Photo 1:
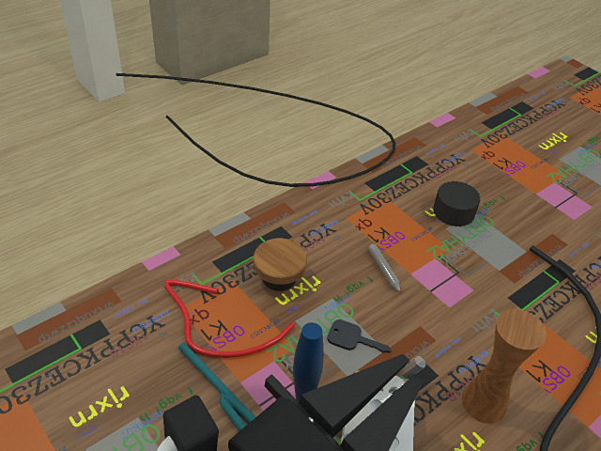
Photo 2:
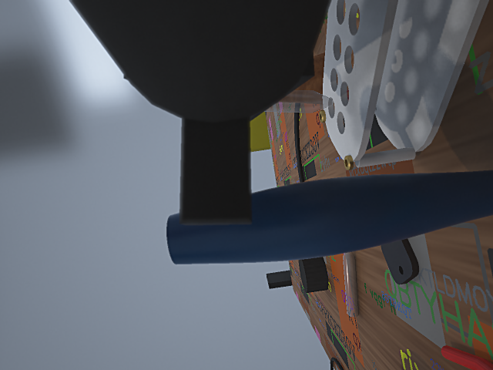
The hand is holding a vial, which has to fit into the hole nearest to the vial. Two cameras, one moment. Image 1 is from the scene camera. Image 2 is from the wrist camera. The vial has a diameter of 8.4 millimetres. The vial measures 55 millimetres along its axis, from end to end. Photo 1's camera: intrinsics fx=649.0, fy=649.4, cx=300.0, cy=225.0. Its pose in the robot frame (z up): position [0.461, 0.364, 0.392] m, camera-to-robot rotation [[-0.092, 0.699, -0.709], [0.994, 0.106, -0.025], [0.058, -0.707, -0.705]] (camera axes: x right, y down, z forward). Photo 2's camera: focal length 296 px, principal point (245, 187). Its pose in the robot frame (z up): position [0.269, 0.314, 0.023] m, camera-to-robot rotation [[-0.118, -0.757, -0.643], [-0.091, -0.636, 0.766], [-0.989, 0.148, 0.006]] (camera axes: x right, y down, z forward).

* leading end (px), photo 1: (374, 398)
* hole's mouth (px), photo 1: (376, 405)
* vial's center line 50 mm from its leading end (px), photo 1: (416, 365)
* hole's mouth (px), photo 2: (344, 93)
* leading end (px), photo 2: (332, 102)
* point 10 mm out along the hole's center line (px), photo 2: (318, 97)
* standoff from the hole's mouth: 5 mm
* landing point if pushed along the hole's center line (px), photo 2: (346, 100)
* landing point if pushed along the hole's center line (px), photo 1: (373, 402)
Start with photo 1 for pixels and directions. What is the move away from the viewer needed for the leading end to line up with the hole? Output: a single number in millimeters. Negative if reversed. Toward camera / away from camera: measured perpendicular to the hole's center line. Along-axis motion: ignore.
-1
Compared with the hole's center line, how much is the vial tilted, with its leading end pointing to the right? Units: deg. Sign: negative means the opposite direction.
-24
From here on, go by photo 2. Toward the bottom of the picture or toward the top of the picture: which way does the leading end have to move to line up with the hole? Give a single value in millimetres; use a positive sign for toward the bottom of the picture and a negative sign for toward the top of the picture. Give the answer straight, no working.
-2
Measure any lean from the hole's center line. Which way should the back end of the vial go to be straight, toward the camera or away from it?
Toward the camera, by 24°.
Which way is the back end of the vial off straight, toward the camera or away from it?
Away from the camera, by 24°.
